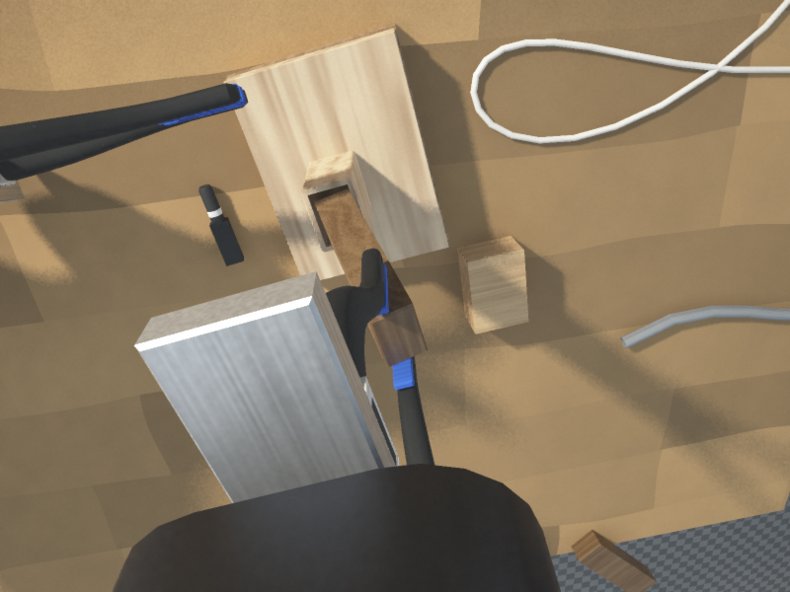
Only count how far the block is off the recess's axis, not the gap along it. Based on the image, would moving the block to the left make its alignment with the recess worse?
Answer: No
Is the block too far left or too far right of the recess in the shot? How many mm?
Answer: Right, 1 mm
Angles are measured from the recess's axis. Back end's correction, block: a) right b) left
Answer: b
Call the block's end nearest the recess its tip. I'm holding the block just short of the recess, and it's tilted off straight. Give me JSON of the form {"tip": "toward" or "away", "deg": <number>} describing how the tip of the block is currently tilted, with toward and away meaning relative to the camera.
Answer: {"tip": "toward", "deg": 4.7}
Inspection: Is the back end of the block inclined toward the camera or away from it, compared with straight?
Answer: The back end is inclined 4.7° away from the camera.
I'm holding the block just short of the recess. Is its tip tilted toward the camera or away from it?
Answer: Toward the camera.
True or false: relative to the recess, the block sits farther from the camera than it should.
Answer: False
